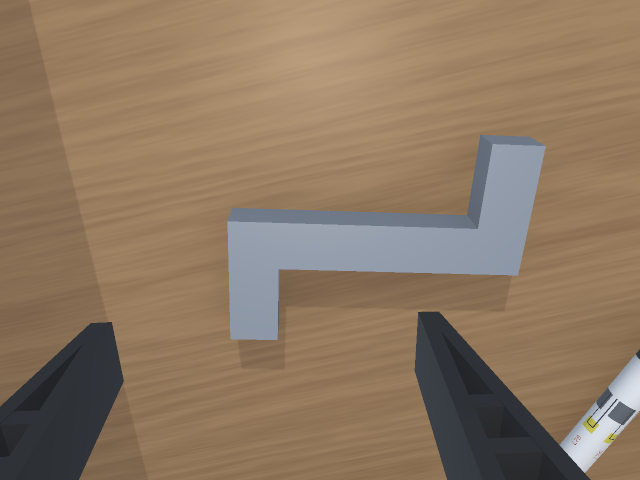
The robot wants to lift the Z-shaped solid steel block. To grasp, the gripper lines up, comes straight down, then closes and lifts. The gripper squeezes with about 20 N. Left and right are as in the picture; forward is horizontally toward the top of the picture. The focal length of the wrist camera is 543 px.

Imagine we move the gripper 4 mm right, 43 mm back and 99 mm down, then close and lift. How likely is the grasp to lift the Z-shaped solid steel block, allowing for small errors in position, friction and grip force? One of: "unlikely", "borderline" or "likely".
likely

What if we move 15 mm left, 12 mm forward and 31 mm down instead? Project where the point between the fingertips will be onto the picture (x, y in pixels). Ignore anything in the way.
[216, 244]

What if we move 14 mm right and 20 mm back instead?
[327, 414]
